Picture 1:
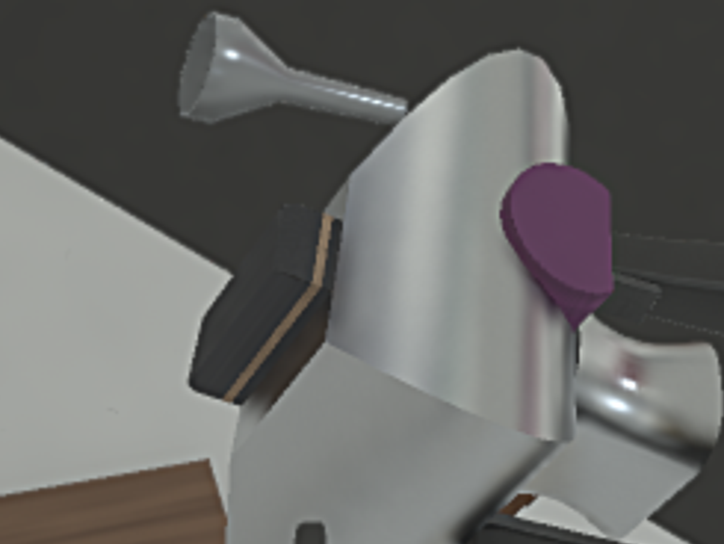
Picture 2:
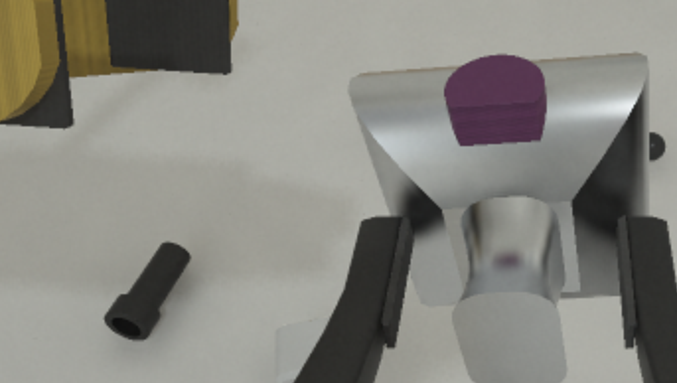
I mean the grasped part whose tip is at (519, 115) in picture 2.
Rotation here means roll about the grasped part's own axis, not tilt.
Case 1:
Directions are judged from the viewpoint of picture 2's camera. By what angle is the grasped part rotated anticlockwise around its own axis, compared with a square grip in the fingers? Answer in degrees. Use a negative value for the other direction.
5
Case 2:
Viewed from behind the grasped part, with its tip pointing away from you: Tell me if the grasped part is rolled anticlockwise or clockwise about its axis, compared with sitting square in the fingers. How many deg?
anticlockwise, 5°
